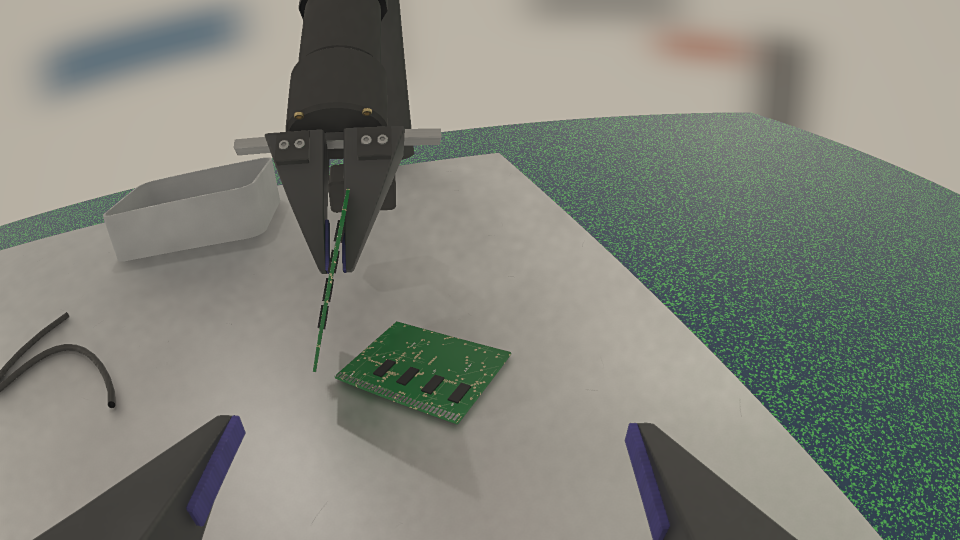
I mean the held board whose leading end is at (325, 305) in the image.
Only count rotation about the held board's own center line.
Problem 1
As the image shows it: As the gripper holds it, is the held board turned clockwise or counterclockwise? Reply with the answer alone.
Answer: Clockwise
